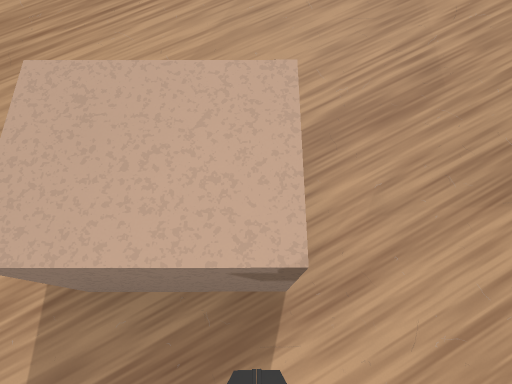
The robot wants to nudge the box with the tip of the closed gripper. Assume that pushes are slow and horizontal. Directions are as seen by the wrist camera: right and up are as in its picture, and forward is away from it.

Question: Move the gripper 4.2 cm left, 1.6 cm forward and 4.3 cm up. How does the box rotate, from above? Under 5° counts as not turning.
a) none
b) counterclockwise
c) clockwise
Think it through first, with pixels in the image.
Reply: The push goes from (256, 377) to (141, 236).
In the image, it goes mostly up.
The center of mass is at (176, 194). Projected to the push's height, it's at (164, 176).
The push's line passes left of the center of mass.
Pushing up, left of the center of mass, turns it clockwise.
Answer: c

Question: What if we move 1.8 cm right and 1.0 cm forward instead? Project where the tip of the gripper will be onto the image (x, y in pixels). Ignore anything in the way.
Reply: (307, 361)

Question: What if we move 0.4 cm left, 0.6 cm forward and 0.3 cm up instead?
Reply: (245, 358)

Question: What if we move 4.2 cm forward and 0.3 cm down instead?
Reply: (256, 334)

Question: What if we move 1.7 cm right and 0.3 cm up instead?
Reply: (309, 367)

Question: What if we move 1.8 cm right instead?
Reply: (313, 377)

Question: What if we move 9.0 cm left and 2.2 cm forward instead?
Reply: (20, 346)
